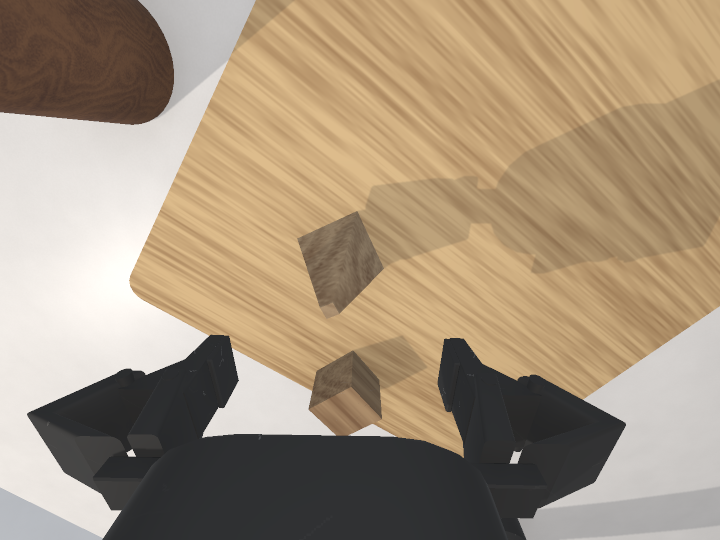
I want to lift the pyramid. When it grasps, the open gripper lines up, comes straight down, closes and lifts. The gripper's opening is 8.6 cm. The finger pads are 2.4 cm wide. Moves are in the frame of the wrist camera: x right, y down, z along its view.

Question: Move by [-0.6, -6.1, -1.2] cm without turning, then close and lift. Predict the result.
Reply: The fingers miss it, and close on air.
